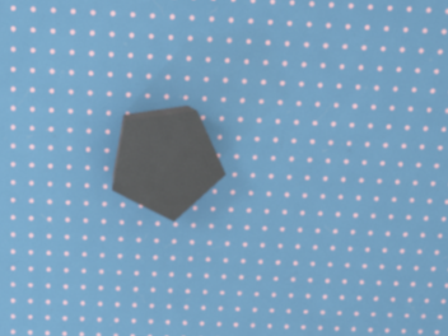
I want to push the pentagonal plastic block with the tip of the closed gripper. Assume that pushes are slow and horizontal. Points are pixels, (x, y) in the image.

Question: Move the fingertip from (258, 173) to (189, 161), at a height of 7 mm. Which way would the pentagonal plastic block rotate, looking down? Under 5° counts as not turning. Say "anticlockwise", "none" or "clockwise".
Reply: none
